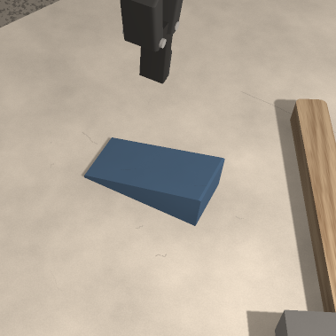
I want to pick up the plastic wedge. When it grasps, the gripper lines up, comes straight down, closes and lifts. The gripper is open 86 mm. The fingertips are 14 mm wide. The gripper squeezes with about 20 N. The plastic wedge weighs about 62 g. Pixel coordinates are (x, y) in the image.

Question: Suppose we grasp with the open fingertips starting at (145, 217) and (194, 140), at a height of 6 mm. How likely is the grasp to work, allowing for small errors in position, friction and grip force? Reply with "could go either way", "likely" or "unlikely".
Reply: likely
